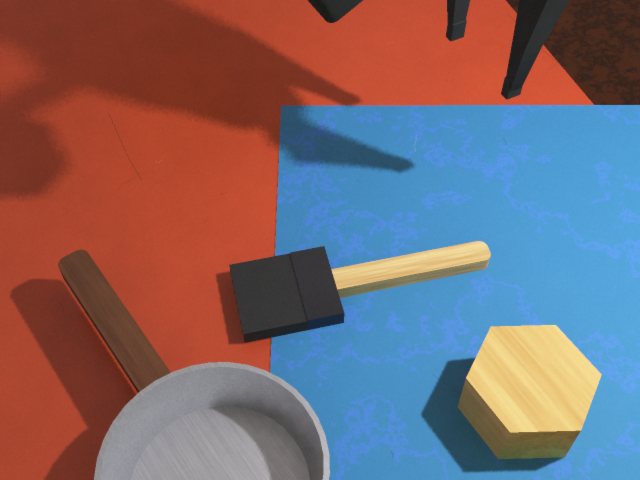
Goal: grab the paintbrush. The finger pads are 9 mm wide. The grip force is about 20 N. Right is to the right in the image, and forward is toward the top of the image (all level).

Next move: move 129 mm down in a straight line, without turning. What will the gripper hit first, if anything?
The table
